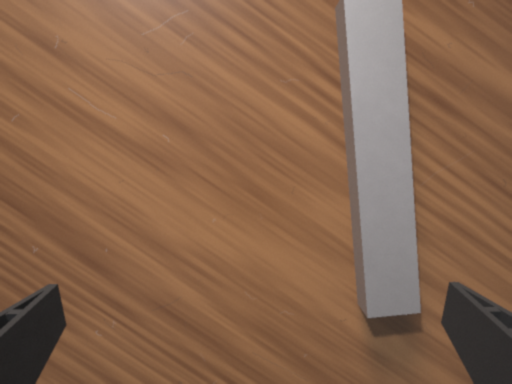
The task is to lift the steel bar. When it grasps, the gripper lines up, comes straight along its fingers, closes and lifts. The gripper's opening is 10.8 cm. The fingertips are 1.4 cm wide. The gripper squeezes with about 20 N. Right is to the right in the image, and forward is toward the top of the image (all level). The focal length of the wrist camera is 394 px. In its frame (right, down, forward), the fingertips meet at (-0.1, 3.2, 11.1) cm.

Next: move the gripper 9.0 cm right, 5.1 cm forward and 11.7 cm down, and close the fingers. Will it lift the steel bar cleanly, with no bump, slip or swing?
Yes

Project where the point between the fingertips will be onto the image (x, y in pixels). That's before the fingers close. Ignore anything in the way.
(411, 137)
